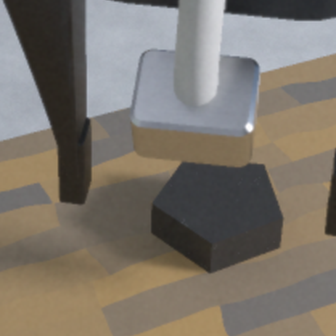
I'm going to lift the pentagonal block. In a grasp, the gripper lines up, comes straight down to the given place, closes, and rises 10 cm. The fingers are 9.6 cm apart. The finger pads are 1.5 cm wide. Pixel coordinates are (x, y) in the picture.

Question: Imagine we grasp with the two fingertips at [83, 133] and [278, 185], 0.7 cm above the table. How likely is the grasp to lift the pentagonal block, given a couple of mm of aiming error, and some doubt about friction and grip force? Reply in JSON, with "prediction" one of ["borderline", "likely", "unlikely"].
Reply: {"prediction": "unlikely"}
